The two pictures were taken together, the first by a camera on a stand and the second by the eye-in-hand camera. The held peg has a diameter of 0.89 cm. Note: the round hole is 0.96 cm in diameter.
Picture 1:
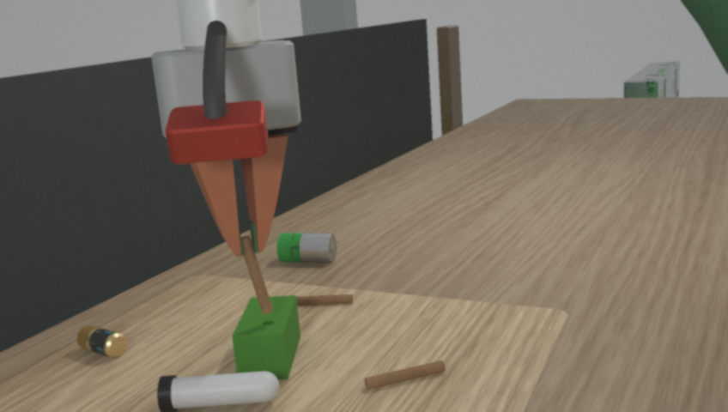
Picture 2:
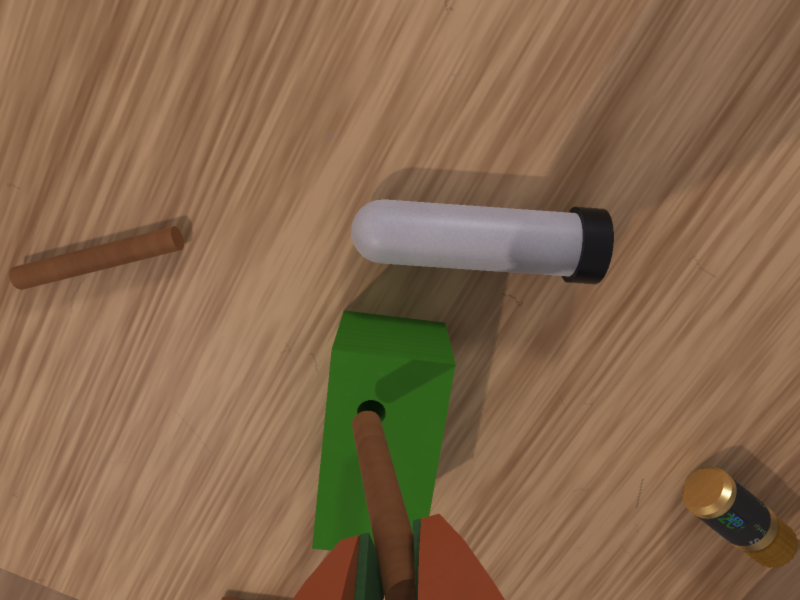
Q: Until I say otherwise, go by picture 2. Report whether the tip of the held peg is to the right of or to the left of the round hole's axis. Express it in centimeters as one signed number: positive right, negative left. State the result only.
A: -0.12
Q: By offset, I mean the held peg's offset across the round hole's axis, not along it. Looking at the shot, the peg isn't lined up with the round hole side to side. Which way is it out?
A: Left
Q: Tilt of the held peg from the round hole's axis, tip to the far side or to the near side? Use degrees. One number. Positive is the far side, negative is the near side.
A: -1
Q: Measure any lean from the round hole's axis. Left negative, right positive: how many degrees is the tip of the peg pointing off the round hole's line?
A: -11°
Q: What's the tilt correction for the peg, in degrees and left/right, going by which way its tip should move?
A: 11° right
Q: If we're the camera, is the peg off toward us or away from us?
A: toward us
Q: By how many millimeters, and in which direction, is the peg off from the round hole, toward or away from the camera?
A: 2.4 mm toward the camera
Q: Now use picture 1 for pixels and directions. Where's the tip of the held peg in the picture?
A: [267, 311]
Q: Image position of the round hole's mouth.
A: [268, 323]
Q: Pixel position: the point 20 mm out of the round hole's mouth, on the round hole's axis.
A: [265, 299]
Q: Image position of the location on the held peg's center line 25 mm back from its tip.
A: [258, 282]
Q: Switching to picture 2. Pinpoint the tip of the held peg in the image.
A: [366, 423]
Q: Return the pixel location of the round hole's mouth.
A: [371, 413]
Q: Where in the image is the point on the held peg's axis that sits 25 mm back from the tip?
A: [378, 475]
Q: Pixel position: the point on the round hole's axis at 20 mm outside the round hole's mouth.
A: [367, 447]
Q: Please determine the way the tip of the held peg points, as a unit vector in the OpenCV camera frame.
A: [-0.19, -0.32, 0.93]
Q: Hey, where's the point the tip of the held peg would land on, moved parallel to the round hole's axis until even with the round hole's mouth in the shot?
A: [368, 406]
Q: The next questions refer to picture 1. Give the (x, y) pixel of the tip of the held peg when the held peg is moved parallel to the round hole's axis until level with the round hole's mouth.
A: [269, 324]
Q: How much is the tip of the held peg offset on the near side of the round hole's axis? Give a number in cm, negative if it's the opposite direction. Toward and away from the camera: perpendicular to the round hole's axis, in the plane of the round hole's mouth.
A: 0.26
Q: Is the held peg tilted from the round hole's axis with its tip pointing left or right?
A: Right
